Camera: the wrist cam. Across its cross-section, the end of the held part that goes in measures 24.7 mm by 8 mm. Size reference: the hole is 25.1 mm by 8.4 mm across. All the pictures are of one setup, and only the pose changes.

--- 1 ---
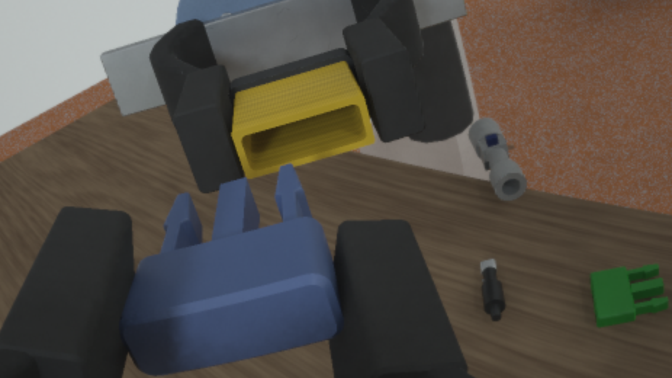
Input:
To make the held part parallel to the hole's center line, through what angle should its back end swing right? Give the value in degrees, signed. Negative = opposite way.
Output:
+1
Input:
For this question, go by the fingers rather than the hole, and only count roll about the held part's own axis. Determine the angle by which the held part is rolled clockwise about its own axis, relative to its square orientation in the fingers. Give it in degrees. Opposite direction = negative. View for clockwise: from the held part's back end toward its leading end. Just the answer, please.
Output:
-20
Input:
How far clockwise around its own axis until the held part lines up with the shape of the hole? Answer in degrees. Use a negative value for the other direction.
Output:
+1
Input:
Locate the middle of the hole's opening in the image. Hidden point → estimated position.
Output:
[304, 138]
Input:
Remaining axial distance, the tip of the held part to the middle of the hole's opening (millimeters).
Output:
16.0 mm

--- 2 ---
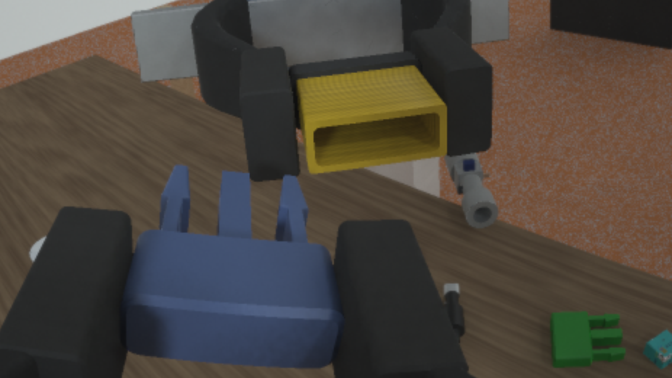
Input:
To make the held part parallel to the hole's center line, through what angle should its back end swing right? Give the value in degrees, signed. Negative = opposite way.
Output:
-1
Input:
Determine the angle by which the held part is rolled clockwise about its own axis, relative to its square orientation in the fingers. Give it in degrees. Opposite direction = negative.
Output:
+4
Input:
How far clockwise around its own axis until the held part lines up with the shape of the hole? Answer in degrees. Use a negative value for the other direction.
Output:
-13
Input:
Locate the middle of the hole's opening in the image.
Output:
[378, 139]
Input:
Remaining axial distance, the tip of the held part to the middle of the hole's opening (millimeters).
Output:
8.5 mm
